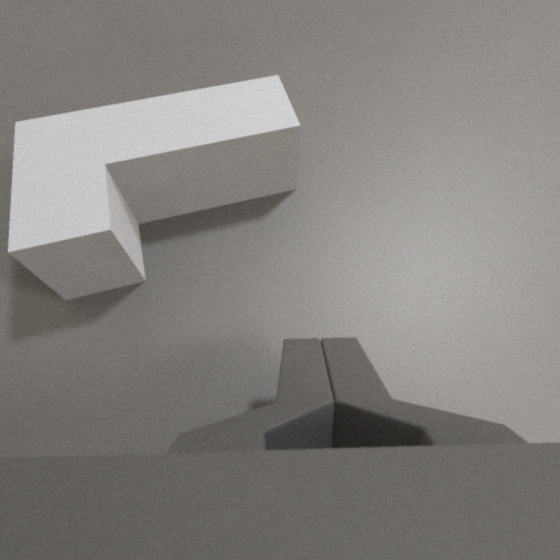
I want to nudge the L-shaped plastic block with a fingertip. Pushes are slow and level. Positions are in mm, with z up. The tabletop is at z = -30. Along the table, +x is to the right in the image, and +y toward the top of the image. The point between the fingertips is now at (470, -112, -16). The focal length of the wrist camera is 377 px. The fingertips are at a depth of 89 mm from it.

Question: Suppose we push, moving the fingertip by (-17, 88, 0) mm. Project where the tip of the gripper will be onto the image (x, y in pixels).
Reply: (258, 112)

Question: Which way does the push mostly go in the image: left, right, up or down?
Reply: up

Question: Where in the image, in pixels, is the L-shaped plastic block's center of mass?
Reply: (152, 174)

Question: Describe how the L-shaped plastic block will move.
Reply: It slides, and turns counterclockwise by about 30° (seen from above).
